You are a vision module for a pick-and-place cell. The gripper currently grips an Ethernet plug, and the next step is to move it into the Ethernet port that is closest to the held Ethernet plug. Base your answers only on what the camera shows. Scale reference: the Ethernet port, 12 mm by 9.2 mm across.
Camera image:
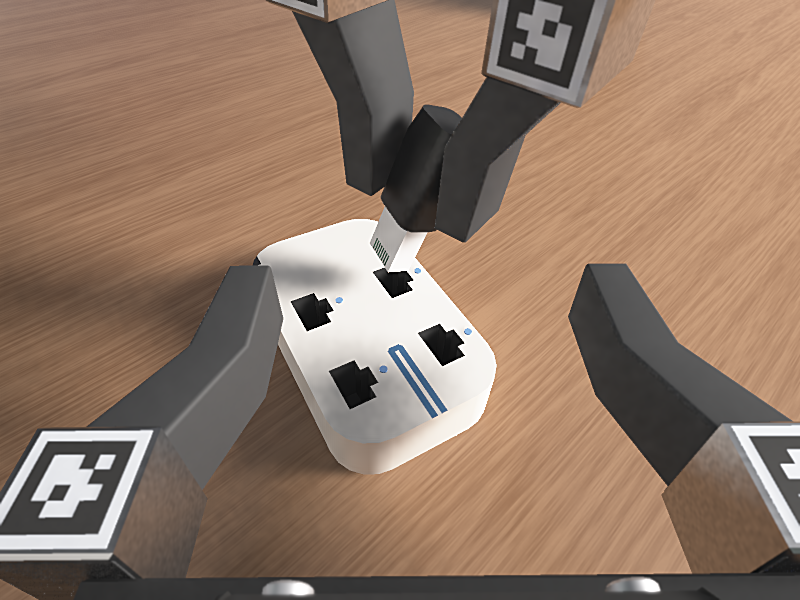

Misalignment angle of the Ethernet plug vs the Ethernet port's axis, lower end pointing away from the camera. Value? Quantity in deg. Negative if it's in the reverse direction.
-5
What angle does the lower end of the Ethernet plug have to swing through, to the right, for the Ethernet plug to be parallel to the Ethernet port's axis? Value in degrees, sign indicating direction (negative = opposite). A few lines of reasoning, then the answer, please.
Lower end at (388, 257)
30 mm back along its center line: (431, 162)
If it were straight, that would be at (390, 160)
The difference has a component of 41.4 px to the right
At about 4.32 px/mm, that's 41.4 / 4.32 = 9.6 mm
Its back end leans asin(9.6 / 30) = 19° that way, so its lower end points to the left
Answer: 19
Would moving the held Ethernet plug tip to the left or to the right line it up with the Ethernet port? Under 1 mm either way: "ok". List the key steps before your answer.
Lower end at (388, 257), Ethernet port at (392, 280)
Gap along the axis ≈ 9.7 mm
Pushed straight in, it lands at (387, 282)
Its miss has a component of 4.6 px to the left
Scale that way ≈ 3.48 px/mm
Offset = 4.6 / 3.48 = 1.3 mm
Answer: Right
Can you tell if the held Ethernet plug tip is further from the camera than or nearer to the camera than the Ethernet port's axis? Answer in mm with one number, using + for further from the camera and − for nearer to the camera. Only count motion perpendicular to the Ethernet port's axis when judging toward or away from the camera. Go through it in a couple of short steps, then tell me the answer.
Lower end at (388, 257), Ethernet port at (392, 280)
Gap along the axis ≈ 9.7 mm
Pushed straight in, it lands at (387, 282)
Its miss has a component of 1.7 px nearer to the camera
Scale that way ≈ 2.48 px/mm
Offset = 1.7 / 2.48 = 0.7 mm
Answer: -0.7
